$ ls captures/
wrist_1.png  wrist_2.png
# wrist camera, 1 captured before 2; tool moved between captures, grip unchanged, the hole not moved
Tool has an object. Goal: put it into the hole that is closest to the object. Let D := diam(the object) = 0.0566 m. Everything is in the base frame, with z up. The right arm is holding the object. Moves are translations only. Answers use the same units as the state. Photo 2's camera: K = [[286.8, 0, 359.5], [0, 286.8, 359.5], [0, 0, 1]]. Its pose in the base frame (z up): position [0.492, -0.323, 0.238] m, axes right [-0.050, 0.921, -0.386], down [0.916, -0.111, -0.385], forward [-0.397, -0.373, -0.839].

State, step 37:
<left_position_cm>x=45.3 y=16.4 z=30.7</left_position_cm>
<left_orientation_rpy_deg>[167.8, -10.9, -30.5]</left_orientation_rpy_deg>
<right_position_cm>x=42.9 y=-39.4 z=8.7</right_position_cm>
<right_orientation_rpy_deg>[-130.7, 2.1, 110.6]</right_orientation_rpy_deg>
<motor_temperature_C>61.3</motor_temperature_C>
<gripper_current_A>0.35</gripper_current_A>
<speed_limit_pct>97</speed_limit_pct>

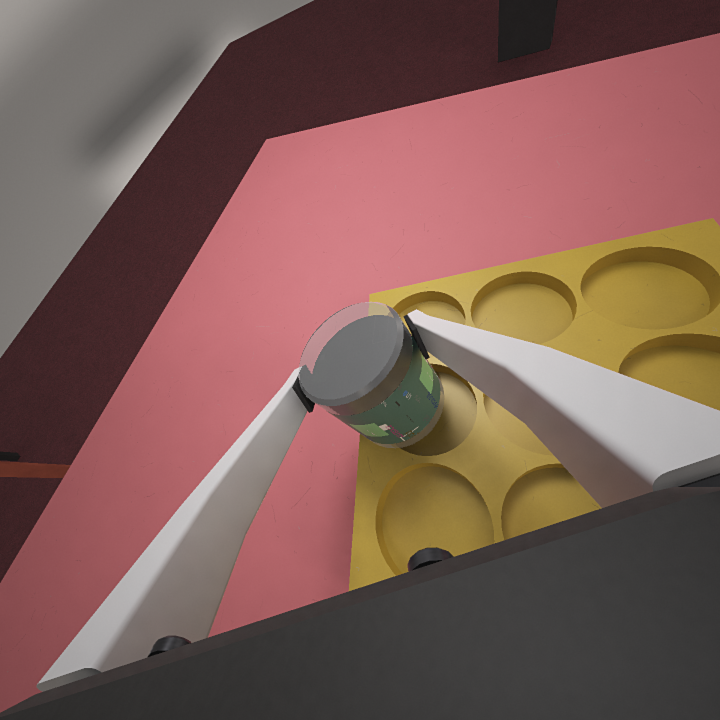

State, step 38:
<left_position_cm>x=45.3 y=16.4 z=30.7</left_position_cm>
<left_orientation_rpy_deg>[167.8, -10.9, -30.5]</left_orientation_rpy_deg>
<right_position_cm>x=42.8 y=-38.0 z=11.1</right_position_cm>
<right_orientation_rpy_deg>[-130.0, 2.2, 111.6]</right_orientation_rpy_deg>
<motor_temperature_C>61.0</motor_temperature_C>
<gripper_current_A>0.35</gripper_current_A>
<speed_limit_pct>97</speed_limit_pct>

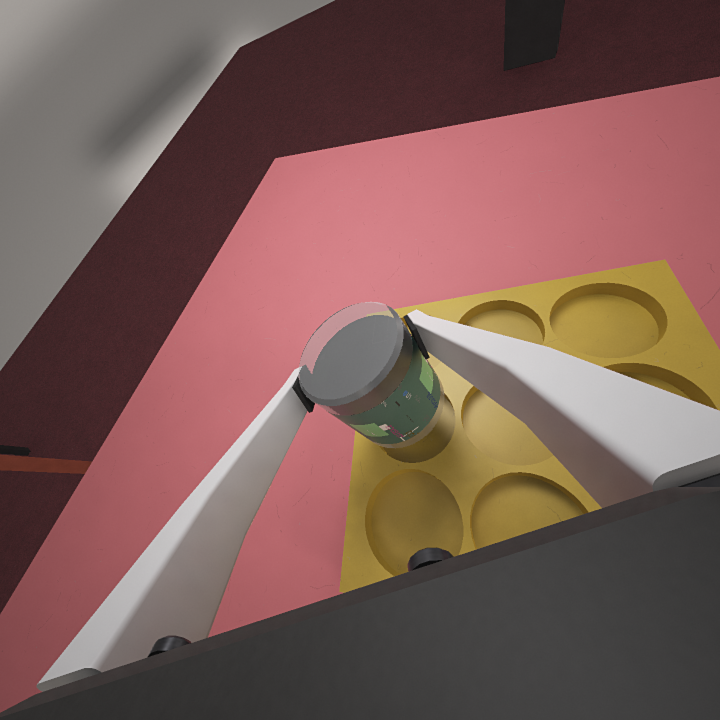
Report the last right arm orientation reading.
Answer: [-130.0, 2.2, 111.6]

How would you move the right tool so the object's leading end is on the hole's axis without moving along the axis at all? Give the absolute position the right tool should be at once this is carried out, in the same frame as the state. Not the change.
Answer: x=42.9 y=-37.9 z=11.1

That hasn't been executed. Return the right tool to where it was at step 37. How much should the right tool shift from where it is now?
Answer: x=0.1 y=-1.4 z=-2.4

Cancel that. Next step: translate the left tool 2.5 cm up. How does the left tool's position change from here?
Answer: x=0.0 y=0.0 z=2.5
